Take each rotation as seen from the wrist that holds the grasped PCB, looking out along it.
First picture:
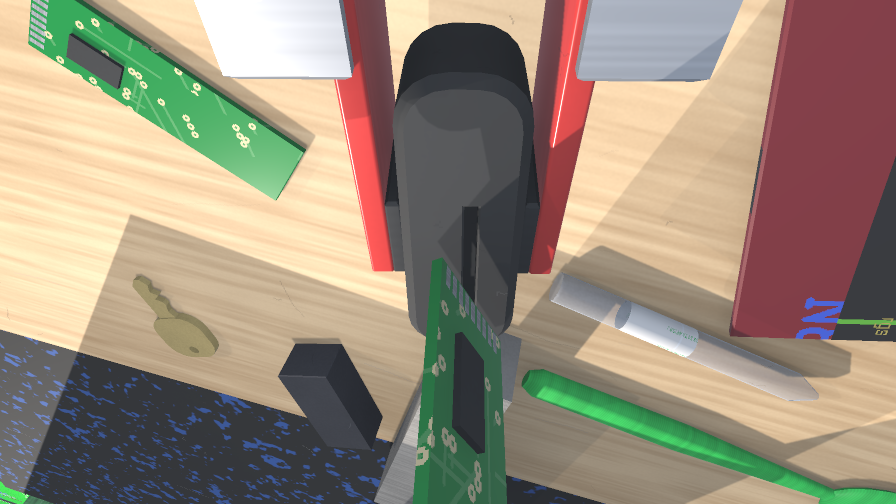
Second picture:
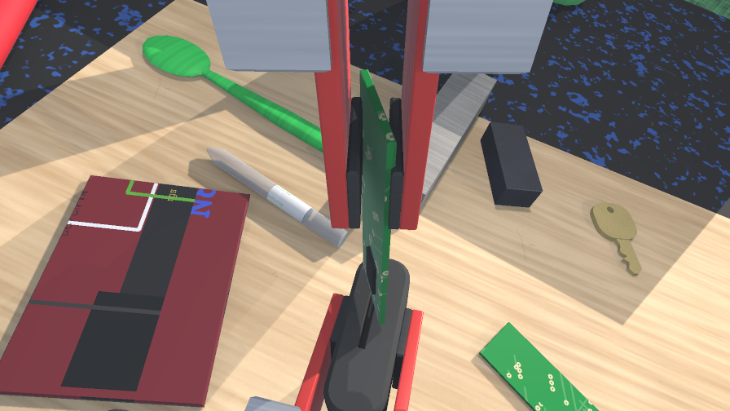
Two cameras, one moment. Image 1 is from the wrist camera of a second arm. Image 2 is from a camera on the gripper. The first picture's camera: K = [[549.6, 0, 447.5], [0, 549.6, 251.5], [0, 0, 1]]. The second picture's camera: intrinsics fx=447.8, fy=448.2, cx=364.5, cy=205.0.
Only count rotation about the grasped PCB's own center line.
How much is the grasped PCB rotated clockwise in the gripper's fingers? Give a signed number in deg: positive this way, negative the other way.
-14.3
